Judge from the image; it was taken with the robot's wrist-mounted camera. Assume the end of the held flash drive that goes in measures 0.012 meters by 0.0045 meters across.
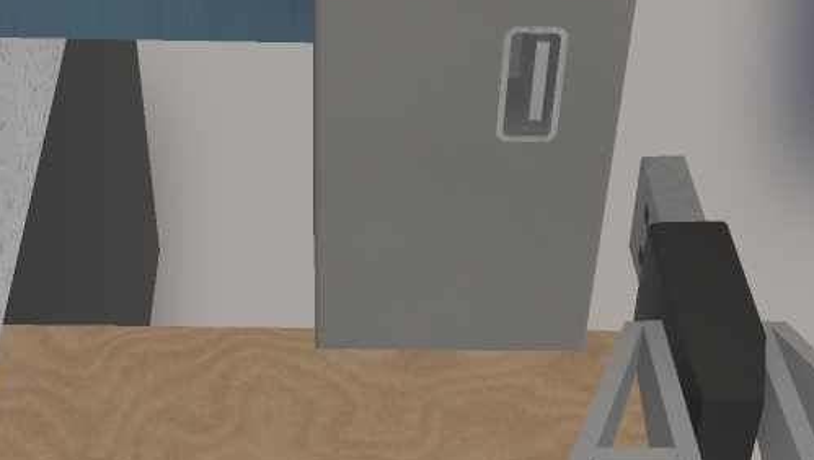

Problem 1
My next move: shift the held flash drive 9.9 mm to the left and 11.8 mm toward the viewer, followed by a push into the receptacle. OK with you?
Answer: Yes. It's already straight, so go ahead.
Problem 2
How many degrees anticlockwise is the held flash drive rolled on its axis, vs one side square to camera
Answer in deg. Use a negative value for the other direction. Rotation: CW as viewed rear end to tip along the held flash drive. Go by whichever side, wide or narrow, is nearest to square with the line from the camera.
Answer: -19
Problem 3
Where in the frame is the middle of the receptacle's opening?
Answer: (531,85)
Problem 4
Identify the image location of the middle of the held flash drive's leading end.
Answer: (655,201)
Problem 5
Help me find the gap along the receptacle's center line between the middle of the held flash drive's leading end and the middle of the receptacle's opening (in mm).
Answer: 8.8 mm
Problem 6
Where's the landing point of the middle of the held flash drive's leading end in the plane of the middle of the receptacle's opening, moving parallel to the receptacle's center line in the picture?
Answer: (643,153)
